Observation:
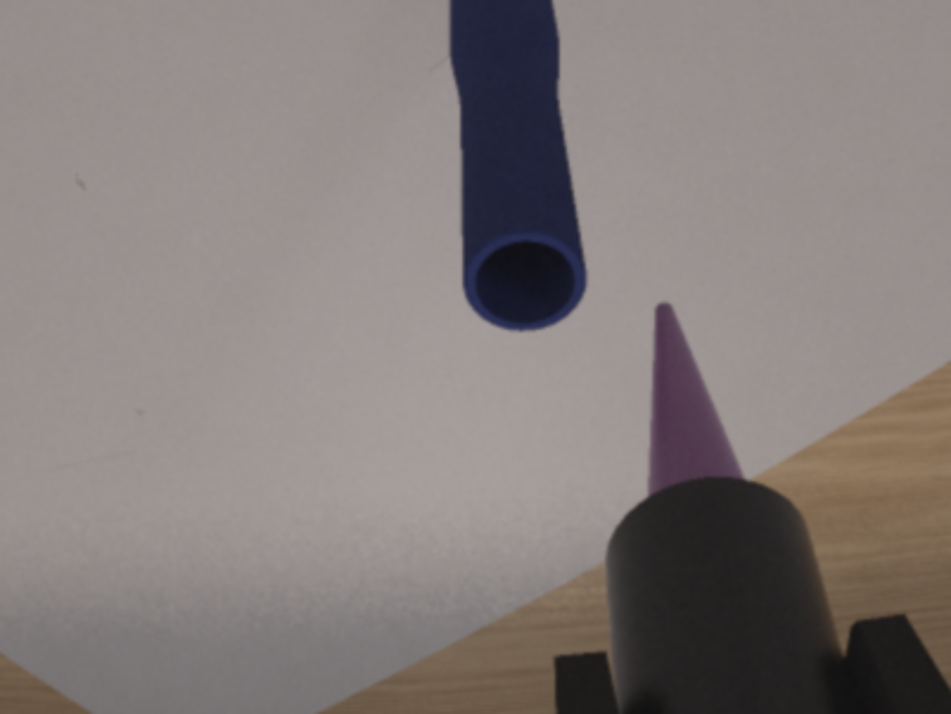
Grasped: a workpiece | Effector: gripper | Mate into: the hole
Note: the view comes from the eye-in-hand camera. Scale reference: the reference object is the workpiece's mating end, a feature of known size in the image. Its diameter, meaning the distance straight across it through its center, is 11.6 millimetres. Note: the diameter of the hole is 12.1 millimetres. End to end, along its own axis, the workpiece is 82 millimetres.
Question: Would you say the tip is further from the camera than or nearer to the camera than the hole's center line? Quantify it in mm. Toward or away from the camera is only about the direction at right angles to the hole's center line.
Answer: 5.1 mm further
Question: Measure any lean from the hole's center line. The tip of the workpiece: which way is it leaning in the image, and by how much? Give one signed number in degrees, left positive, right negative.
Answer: -2°
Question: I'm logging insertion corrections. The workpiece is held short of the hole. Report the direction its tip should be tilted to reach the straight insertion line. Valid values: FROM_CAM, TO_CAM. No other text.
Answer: TO_CAM
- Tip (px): (664, 310)
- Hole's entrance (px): (525, 283)
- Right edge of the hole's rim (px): (574, 275)
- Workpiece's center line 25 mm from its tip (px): (685, 429)
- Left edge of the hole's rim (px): (476, 291)
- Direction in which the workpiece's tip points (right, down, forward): [-0.04, -0.47, 0.88]
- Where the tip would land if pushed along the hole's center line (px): (660, 295)
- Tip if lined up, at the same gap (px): (526, 298)
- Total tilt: 7°
